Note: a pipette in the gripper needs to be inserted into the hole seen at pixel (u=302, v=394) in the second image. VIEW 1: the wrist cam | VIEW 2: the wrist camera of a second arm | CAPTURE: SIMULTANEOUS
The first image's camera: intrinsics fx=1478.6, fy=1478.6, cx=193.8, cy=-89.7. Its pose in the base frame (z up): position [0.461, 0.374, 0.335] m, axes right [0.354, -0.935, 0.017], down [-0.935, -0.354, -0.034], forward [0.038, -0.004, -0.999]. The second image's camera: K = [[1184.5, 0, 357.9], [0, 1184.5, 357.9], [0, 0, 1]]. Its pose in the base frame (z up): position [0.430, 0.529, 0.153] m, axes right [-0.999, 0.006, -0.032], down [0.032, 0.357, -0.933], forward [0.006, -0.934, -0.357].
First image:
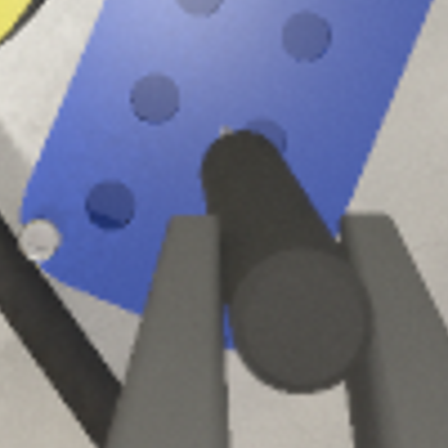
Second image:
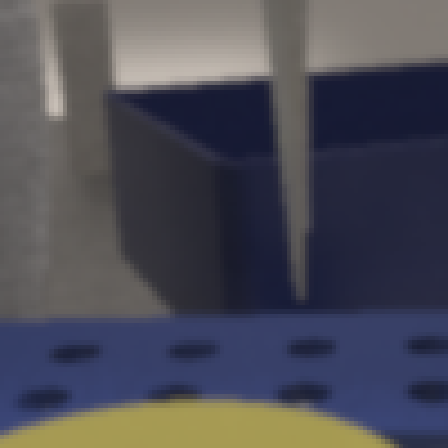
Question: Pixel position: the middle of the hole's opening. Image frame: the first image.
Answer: (155, 98)
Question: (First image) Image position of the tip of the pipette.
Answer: (225, 130)
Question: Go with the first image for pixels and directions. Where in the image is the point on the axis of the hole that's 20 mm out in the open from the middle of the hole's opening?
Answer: (154, 110)
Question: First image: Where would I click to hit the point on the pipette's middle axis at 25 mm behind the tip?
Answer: (233, 150)
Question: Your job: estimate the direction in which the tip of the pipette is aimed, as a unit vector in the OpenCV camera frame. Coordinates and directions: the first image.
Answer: [-0.03, 0.03, 1.00]
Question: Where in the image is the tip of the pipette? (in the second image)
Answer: (300, 298)
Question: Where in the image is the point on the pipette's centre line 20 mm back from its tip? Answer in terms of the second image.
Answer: (293, 169)
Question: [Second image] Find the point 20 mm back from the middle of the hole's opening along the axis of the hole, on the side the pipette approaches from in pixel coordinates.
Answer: (296, 263)
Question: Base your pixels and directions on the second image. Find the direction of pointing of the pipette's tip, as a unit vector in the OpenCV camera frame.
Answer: [0.03, 0.94, 0.35]
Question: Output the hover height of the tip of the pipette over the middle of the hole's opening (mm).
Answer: 10.9
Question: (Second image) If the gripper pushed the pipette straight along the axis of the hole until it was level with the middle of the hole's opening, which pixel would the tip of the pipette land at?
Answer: (304, 364)
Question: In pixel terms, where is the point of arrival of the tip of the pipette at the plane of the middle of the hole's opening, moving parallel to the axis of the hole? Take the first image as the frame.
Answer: (222, 122)
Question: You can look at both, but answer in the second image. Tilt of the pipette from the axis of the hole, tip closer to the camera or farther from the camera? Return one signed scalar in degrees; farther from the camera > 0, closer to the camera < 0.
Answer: 0
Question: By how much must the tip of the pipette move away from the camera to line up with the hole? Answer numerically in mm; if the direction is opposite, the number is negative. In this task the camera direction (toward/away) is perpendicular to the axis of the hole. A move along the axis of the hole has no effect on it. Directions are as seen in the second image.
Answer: -12.0
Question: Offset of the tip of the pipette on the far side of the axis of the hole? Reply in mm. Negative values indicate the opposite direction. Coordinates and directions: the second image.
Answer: 12.0
